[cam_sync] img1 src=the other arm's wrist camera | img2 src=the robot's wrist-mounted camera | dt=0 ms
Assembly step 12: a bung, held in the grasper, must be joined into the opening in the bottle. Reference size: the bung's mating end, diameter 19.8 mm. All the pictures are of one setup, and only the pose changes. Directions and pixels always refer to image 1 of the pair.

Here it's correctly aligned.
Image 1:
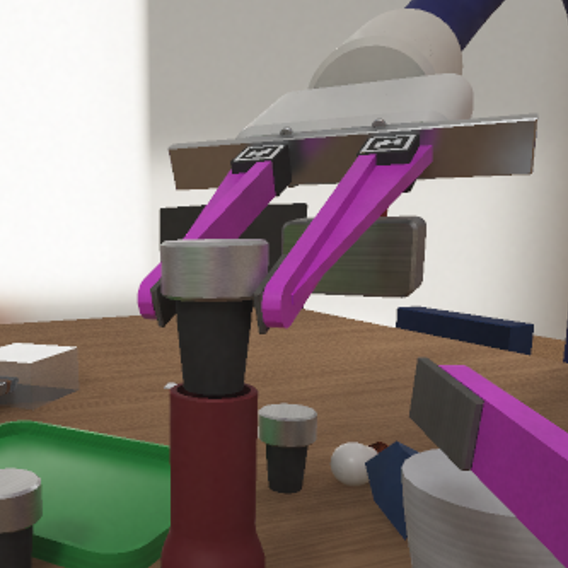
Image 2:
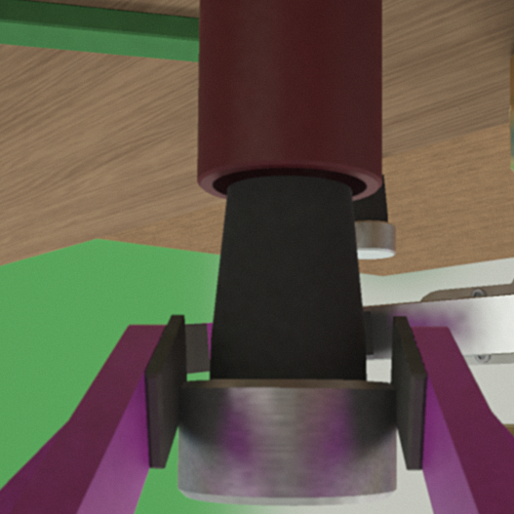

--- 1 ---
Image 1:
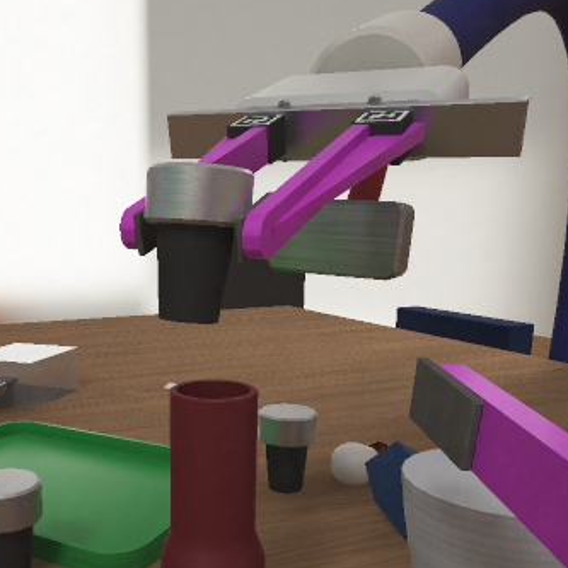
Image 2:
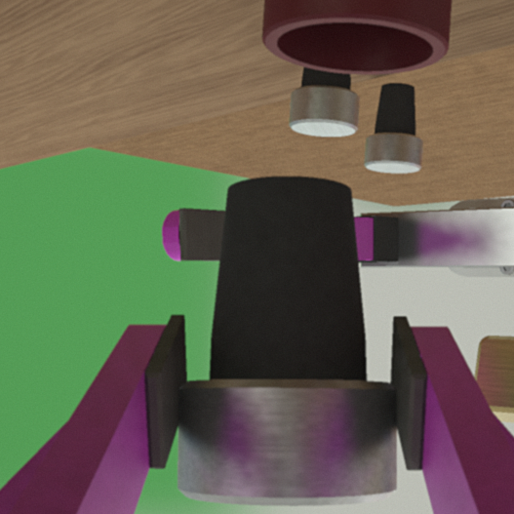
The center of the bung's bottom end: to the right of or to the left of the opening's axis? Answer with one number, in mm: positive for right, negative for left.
-6.8
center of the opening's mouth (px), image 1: (213, 389)
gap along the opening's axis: 18.6 mm

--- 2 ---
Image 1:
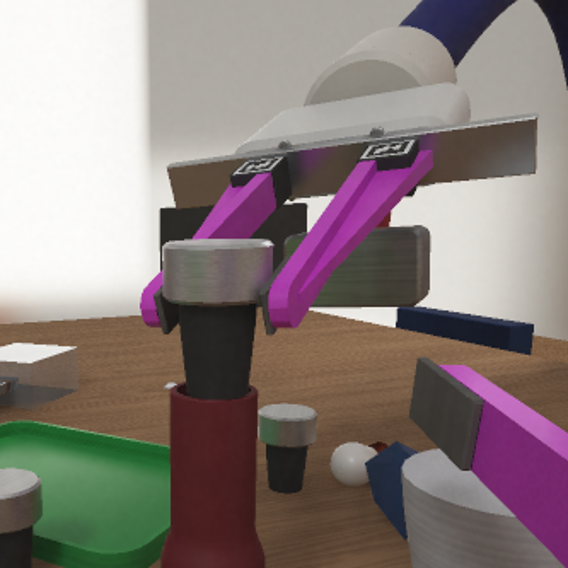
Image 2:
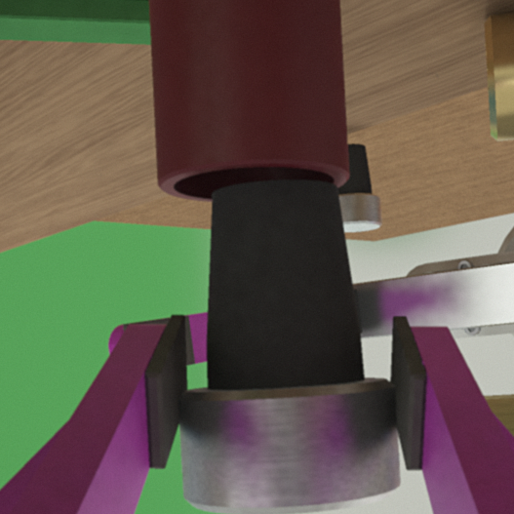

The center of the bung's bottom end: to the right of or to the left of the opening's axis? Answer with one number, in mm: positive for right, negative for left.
+1.0
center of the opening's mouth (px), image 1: (213, 389)
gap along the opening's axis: 0.4 mm

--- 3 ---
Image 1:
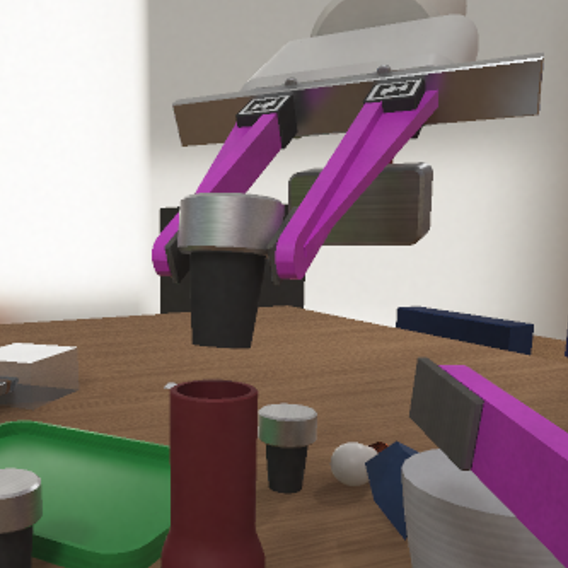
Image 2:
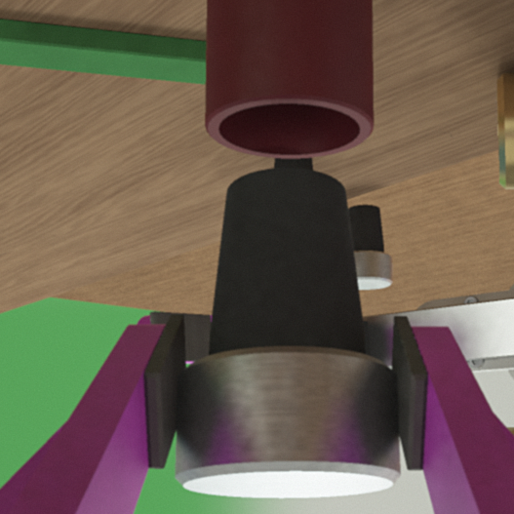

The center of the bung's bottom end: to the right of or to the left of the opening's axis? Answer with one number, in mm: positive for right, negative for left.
+2.0
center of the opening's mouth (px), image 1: (213, 389)
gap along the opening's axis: 11.0 mm

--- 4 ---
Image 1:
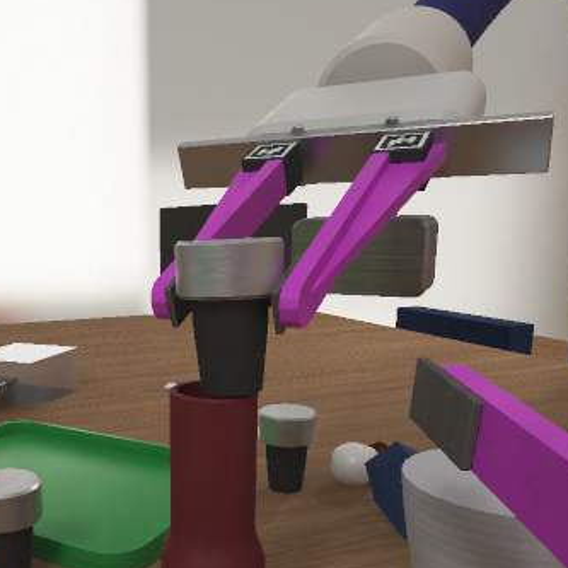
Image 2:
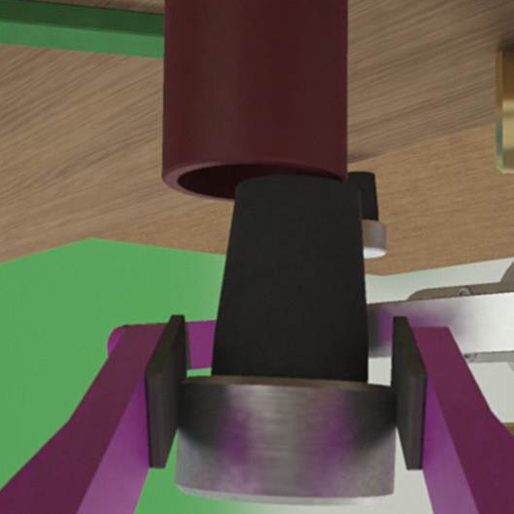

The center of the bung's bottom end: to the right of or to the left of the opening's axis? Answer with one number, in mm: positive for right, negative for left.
+4.9
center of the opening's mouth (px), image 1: (213, 389)
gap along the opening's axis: 0.8 mm

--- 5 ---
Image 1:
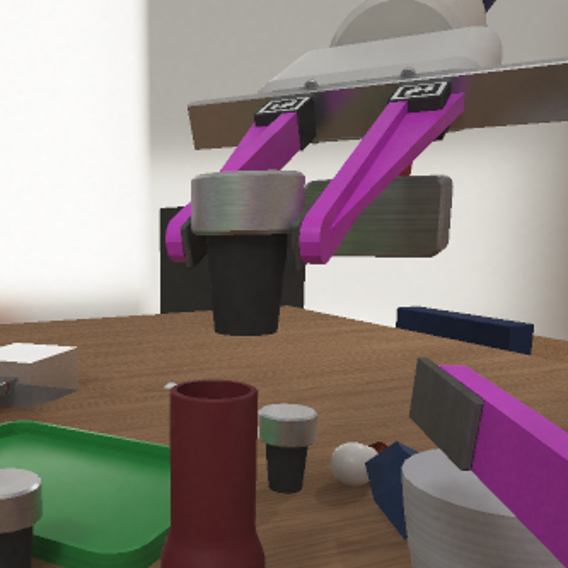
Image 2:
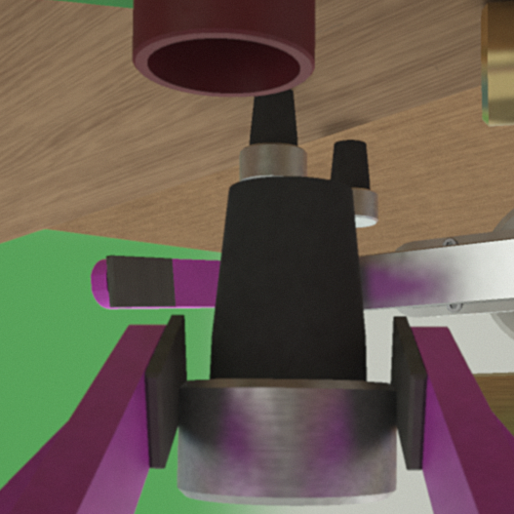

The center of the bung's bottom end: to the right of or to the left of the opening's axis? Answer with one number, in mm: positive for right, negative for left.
+8.3
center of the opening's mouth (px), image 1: (213, 389)
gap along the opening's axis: 16.4 mm
